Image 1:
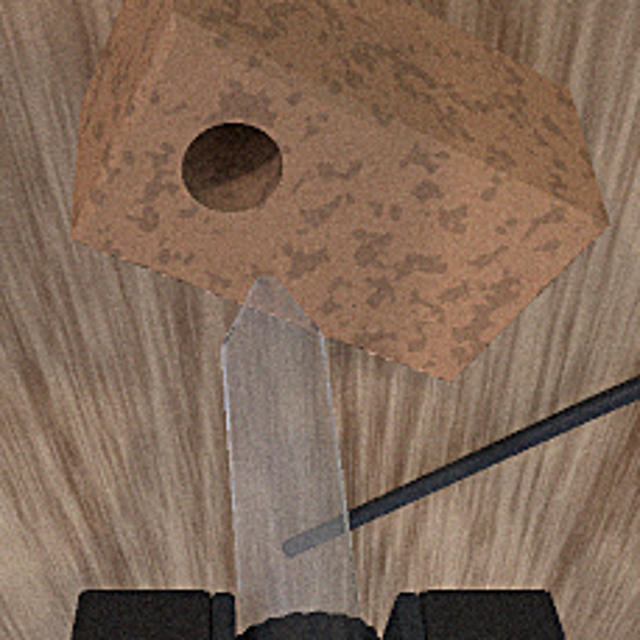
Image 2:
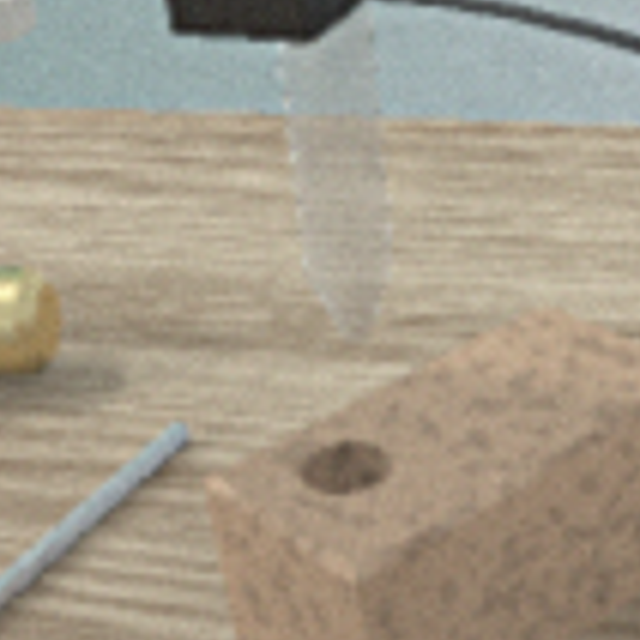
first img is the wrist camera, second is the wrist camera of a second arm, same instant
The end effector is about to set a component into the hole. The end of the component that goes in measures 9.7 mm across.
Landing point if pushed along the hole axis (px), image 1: (260, 185)
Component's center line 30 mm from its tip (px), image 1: (292, 536)

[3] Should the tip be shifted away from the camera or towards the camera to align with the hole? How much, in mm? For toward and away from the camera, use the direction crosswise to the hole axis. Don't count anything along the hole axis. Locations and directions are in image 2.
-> Towards, 1.7 mm

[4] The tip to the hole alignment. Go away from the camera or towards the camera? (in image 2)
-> Towards
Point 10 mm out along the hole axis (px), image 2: (334, 389)
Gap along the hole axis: 14.8 mm
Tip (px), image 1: (266, 284)
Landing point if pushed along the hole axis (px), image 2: (373, 454)
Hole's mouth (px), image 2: (346, 467)
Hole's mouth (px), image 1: (232, 169)
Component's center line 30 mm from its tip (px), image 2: (329, 73)
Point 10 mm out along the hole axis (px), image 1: (234, 235)
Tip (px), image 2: (357, 338)

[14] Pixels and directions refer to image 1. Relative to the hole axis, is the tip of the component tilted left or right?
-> Left
